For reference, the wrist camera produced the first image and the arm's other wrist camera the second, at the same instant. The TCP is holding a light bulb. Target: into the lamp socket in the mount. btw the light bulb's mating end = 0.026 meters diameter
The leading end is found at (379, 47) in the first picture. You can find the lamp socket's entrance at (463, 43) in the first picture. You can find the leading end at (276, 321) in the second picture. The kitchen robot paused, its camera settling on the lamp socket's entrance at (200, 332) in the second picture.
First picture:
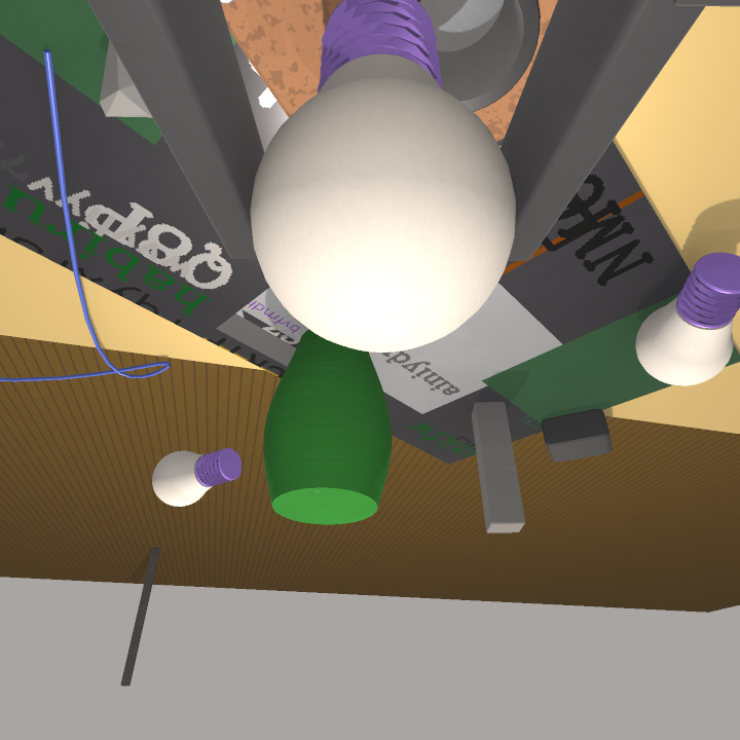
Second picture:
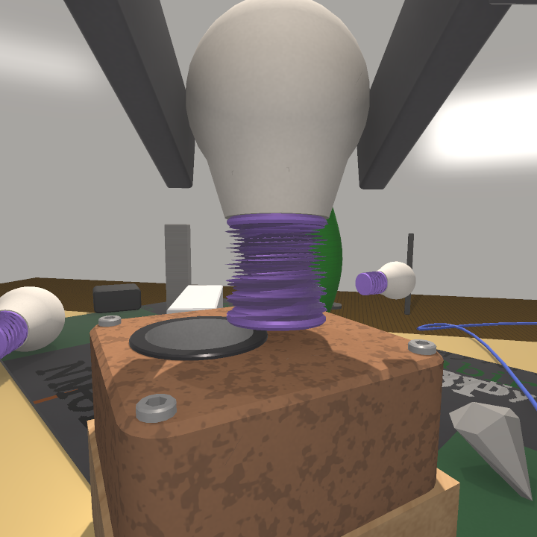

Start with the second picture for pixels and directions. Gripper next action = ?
Swing the light bulb's tail end 5° toward the camera, pivoting on its leading end. Move the light bulb 19.2 mm left and 1.6 mm away from the camera. Then slide it straight in.
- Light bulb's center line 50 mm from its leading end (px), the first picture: (382, 205)
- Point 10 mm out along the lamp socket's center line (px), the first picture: (468, 64)
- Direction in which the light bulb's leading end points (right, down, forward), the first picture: [0.00, -0.87, 0.49]
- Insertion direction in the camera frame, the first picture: [0.00, -0.82, 0.57]
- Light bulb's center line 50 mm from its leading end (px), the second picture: (277, 121)
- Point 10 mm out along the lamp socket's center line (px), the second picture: (199, 293)
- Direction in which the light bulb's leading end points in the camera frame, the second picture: [0.00, 1.00, 0.04]
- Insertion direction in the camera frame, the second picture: [-0.01, 0.99, 0.12]
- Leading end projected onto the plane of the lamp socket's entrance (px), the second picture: (276, 332)
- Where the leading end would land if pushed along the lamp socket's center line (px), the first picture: (378, 41)
